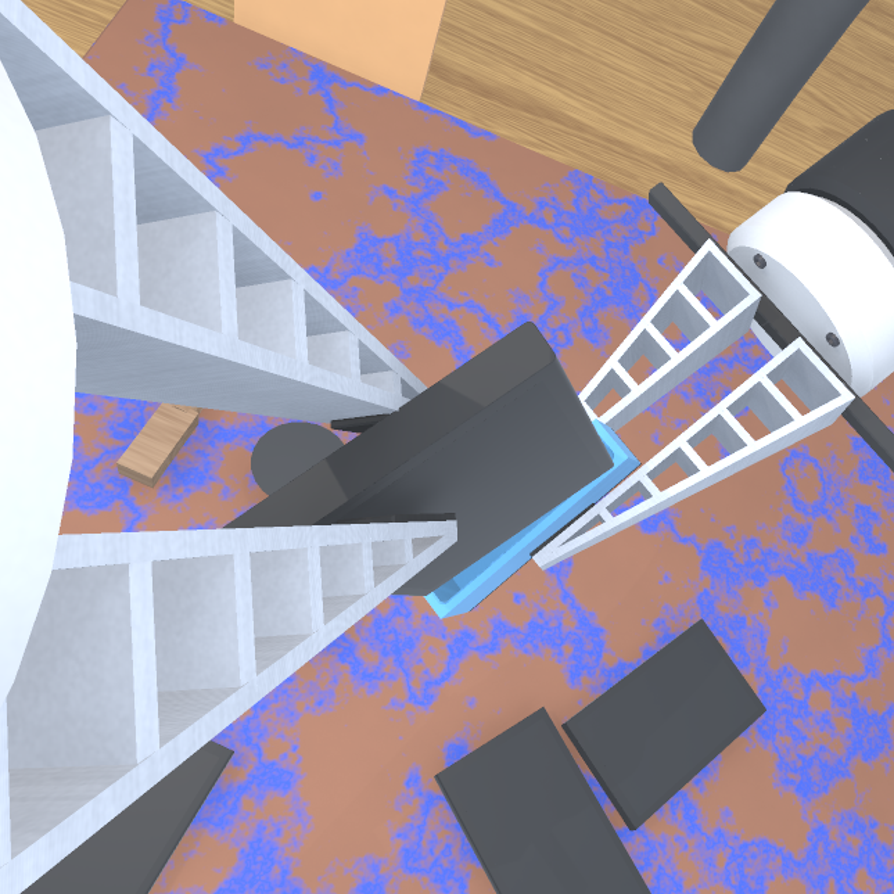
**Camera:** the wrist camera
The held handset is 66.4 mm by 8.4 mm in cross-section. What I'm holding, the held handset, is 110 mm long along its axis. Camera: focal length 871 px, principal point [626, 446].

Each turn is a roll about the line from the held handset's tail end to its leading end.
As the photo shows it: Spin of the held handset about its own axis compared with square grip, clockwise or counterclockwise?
counterclockwise
